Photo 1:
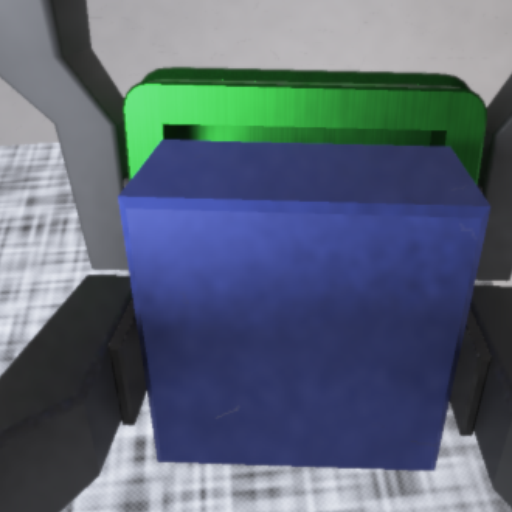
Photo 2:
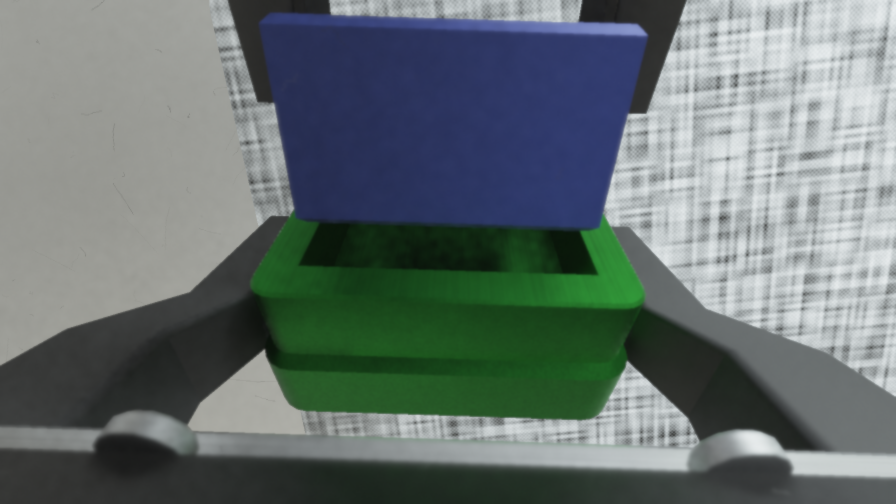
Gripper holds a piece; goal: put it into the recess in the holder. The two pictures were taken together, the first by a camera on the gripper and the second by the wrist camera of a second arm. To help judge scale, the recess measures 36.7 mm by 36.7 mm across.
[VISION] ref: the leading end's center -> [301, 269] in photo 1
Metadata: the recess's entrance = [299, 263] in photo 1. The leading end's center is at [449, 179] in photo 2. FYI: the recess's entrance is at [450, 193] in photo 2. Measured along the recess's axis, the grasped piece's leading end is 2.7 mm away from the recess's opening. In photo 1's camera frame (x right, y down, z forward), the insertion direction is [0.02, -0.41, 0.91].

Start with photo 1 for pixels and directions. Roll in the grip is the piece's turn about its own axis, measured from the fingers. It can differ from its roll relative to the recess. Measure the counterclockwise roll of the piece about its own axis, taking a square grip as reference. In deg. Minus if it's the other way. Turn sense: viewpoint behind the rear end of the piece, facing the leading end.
0.0

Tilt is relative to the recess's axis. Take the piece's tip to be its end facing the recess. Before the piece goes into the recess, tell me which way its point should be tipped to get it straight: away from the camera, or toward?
Away

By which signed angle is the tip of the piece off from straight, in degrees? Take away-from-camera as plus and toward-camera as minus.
-8.8°

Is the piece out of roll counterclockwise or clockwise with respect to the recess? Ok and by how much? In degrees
0.0 deg

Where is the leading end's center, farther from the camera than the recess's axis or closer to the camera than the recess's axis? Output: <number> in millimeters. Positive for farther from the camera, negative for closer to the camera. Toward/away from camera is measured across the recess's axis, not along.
-0.1
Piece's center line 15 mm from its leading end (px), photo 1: [299, 328]
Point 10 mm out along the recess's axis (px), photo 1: [299, 288]
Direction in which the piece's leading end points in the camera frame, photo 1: [0.03, -0.55, 0.84]
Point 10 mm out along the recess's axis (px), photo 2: [452, 132]
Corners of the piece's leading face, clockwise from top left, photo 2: [364, 147], [536, 153], [588, 231], [306, 221]
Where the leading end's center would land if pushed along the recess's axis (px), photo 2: [449, 194]
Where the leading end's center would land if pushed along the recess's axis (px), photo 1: [301, 263]
